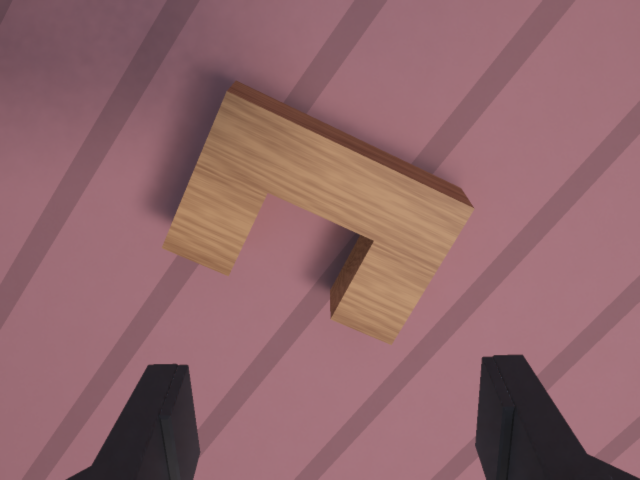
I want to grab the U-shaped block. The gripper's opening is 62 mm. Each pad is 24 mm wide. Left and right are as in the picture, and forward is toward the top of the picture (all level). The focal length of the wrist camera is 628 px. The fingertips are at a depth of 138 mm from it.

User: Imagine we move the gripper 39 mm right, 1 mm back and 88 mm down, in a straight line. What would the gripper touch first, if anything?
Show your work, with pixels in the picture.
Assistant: Path of the gripper's tip: [335, 405] to [444, 248]
Height above the table: 144 mm to 55 mm
Nothing is in the way.
Answer: Nothing

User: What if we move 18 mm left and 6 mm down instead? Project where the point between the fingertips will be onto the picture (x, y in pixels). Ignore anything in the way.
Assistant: [255, 388]

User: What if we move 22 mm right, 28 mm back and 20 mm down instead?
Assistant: [415, 445]

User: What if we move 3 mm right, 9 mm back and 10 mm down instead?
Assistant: [345, 411]

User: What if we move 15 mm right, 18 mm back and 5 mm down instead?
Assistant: [397, 453]
